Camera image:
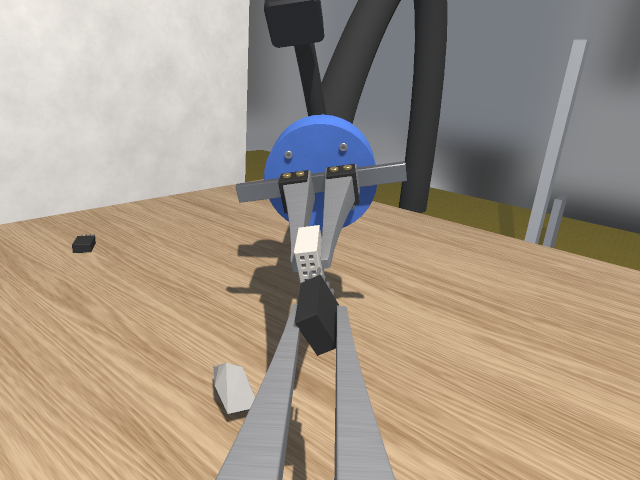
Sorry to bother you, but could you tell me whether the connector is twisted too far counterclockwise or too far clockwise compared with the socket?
Counterclockwise
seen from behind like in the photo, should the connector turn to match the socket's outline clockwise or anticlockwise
clockwise
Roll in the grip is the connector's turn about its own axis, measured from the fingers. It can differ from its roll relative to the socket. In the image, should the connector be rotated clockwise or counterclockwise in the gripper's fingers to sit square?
clockwise
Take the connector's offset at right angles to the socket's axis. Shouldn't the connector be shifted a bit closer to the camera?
Yes
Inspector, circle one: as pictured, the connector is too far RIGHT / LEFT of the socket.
Right
